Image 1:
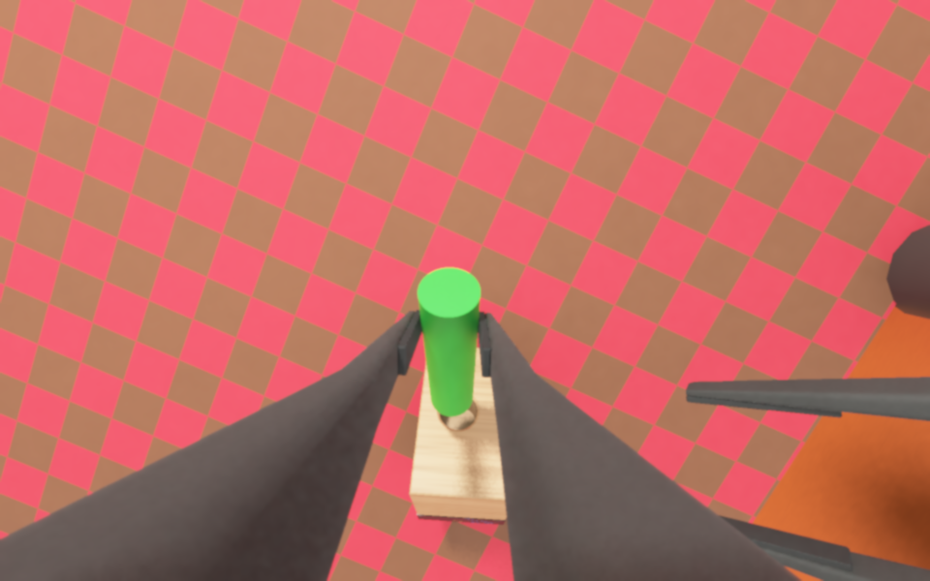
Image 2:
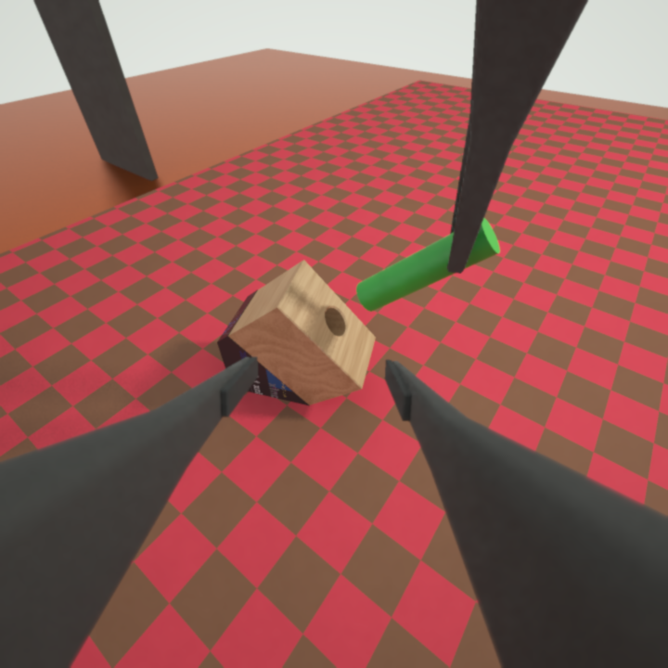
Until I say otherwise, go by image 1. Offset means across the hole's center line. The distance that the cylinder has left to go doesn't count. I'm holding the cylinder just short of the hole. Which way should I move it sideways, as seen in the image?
Right.
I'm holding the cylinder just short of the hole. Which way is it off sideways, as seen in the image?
Left.
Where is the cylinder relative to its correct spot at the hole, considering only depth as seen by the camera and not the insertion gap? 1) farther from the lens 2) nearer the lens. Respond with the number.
2
